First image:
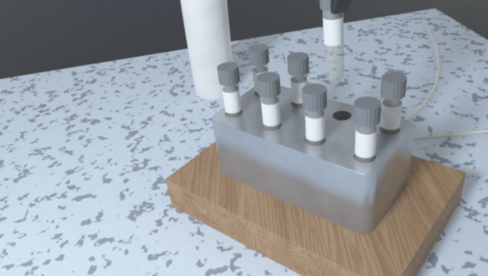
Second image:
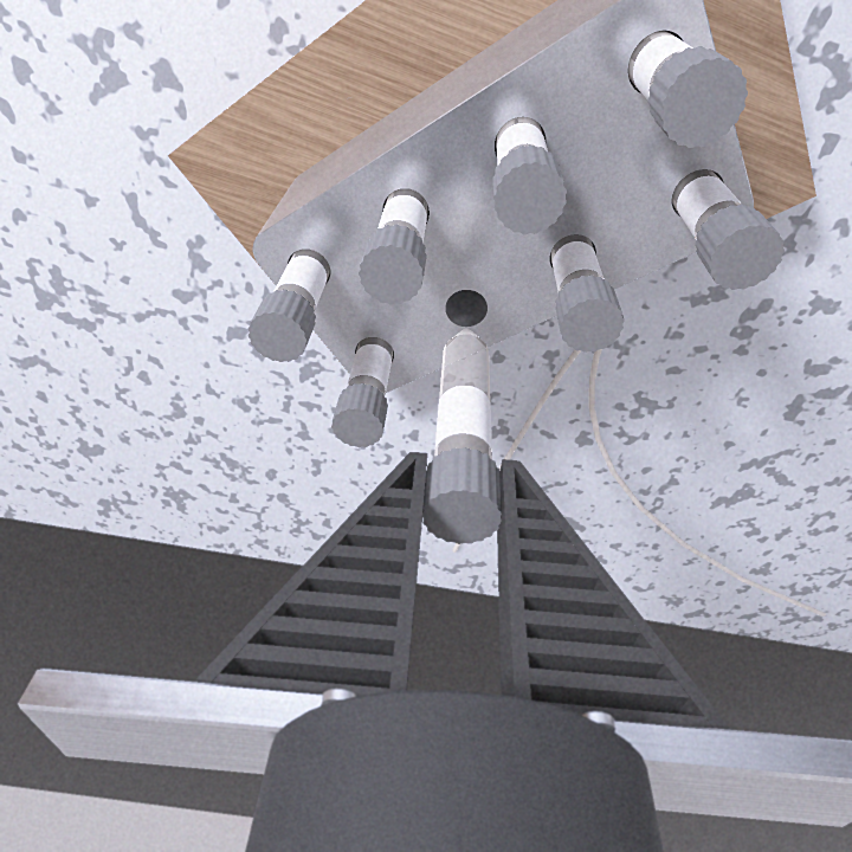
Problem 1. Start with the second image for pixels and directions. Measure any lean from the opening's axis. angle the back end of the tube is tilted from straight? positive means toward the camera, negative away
+2°

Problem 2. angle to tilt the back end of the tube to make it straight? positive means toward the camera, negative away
-2°

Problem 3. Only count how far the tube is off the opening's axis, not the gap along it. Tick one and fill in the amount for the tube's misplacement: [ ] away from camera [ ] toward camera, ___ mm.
Toward camera, 6 mm

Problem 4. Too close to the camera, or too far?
Too close.
